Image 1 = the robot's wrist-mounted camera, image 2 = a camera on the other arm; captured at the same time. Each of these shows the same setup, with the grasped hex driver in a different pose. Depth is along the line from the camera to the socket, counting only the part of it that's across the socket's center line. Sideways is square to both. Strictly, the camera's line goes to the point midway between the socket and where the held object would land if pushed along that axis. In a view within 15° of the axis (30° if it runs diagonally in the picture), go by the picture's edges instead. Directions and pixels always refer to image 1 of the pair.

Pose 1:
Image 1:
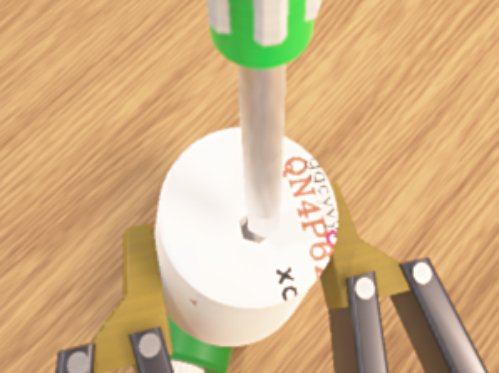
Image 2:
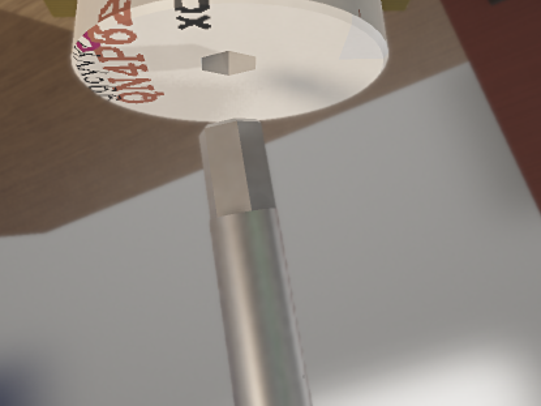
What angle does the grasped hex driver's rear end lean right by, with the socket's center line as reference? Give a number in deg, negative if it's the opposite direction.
-10
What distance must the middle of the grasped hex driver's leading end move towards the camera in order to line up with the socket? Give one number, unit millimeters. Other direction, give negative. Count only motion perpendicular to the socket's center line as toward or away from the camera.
-1.3
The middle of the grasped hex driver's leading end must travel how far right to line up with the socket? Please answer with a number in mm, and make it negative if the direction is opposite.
-1.2
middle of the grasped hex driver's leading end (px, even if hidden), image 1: (263, 221)

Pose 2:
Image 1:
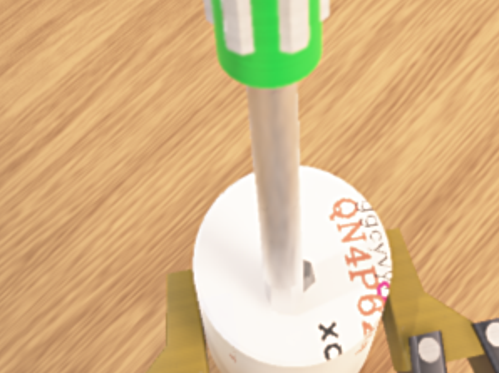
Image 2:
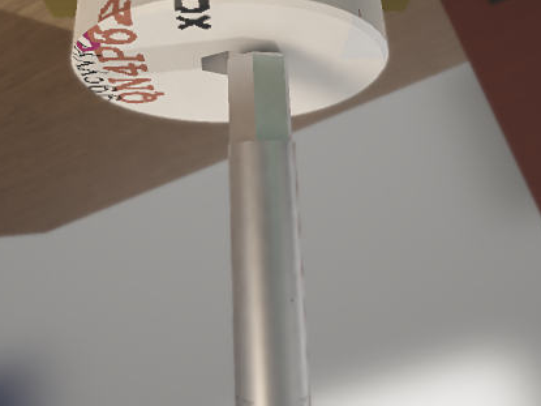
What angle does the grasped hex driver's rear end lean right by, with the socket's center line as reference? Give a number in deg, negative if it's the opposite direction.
-3
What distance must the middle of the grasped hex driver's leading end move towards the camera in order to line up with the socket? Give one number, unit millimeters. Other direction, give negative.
-4.7
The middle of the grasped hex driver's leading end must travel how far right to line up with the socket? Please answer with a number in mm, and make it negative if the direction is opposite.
2.3
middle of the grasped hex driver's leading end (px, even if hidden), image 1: (284, 296)

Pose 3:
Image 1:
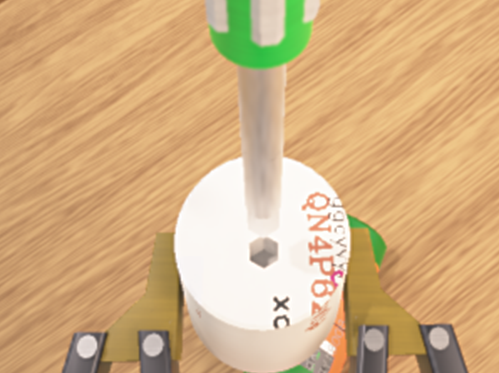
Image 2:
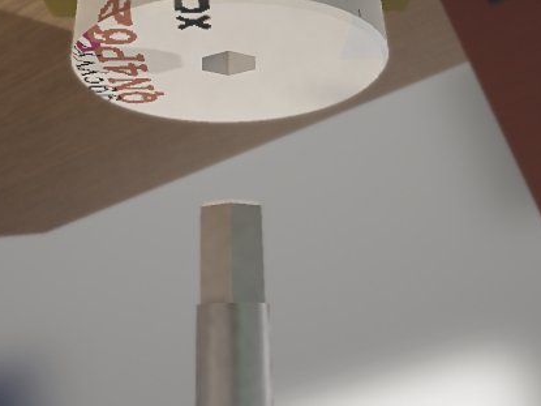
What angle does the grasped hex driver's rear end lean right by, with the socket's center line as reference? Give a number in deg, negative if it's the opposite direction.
0
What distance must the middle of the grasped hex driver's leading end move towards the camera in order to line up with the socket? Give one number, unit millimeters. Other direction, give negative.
0.0
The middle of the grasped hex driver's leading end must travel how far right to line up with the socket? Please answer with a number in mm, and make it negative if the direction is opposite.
0.0
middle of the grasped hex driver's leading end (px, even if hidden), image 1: (263, 221)
